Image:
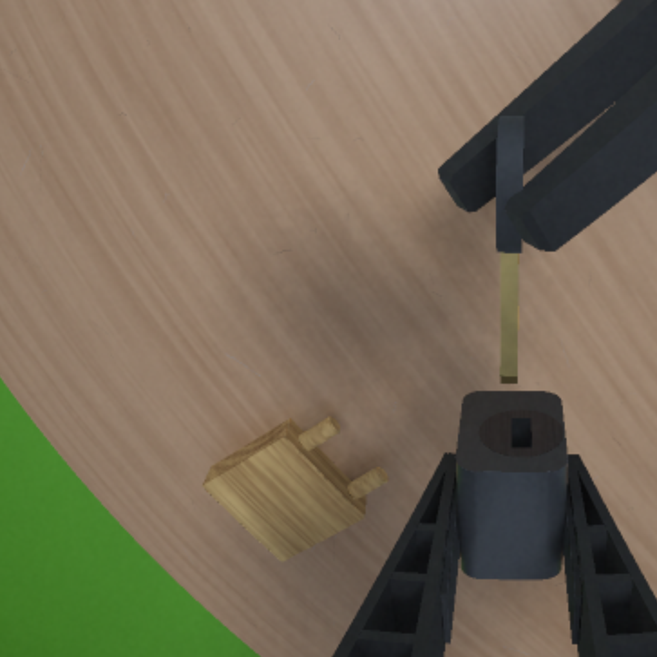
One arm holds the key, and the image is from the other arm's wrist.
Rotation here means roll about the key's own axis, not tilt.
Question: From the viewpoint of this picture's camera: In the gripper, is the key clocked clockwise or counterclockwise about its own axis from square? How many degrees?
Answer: Clockwise, 31°
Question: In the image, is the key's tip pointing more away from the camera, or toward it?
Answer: Away
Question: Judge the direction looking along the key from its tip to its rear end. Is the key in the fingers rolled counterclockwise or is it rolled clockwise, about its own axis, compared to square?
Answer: Counterclockwise
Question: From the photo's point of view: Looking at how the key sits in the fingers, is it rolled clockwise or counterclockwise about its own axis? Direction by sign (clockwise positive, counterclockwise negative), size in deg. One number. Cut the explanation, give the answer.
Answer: 31
